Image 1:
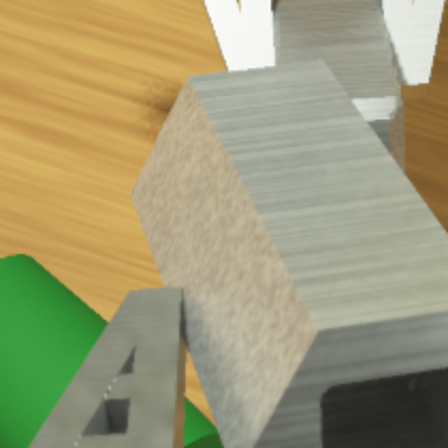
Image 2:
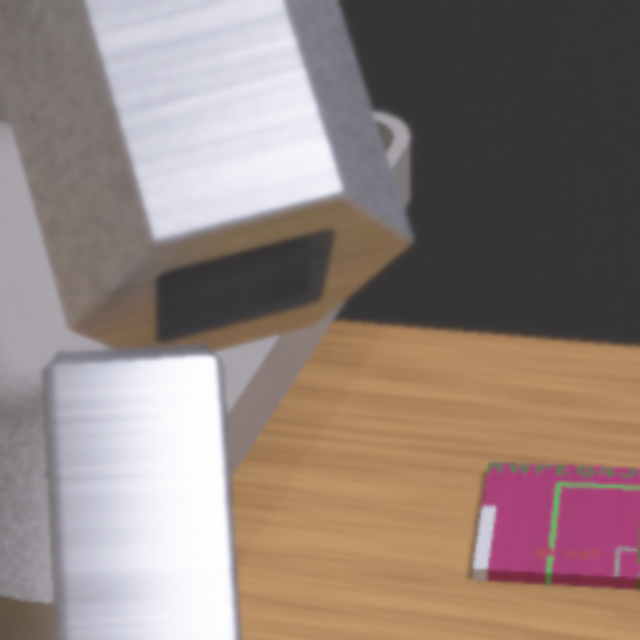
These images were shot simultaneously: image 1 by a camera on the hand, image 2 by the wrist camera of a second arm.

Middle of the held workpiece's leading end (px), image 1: [260, 175]
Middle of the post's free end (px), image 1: [343, 165]
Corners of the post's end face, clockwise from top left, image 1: [288, 120], [394, 113], [397, 208], [294, 215]
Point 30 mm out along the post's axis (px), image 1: [363, 312]
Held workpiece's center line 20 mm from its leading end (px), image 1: [310, 267]
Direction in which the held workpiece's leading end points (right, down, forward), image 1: [-0.24, -0.50, 0.83]
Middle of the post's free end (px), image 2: [130, 373]
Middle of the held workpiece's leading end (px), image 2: [242, 288]
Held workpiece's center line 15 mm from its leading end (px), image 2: [187, 104]
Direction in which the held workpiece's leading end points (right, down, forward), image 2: [0.26, 0.95, -0.19]
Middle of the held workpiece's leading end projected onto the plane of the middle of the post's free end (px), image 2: [247, 357]
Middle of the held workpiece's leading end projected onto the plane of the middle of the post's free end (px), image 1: [259, 152]

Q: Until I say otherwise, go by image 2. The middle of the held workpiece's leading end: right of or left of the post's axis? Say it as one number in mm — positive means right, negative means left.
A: 9

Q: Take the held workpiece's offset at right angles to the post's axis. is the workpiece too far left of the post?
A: no

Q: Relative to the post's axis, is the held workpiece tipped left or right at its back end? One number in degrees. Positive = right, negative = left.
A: -12

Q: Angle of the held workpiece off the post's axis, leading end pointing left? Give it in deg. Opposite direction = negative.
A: -12

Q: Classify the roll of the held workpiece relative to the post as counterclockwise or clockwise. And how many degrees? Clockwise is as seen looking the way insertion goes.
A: Clockwise, 1 deg

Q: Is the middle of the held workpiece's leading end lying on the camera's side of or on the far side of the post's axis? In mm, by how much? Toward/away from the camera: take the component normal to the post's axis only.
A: Camera's side, 1 mm

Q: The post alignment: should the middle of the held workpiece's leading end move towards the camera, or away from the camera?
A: Away

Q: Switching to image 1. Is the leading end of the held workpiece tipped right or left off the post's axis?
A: Left

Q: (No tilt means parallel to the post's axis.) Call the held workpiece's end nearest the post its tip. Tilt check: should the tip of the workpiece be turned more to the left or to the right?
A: right

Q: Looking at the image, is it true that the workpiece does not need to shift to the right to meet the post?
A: No

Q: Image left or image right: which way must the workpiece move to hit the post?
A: Image right
